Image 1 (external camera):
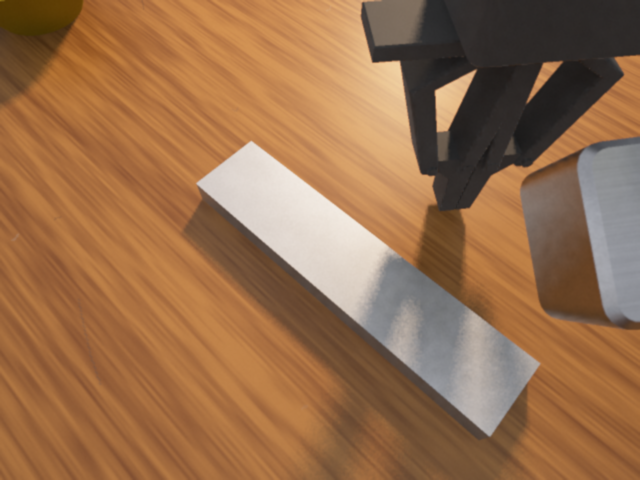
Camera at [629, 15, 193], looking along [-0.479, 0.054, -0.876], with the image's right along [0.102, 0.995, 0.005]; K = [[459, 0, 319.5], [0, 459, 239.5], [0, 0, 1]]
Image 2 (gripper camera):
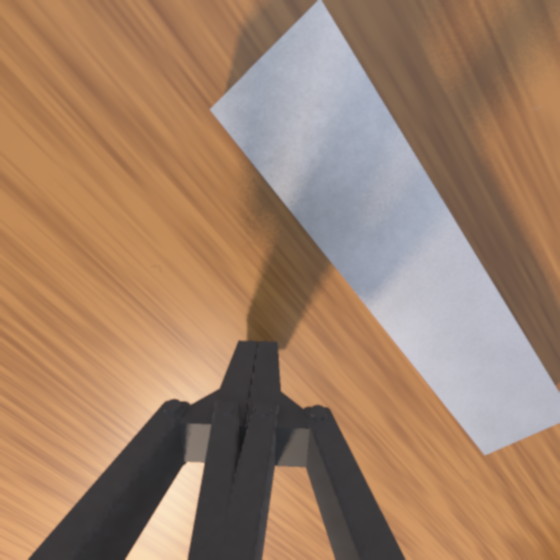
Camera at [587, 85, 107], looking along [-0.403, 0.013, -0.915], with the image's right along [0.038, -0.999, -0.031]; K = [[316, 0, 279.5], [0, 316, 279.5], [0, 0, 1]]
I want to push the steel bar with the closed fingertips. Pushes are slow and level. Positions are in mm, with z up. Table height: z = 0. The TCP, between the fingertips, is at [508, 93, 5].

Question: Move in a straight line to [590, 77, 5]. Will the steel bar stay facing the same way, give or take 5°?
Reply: No.
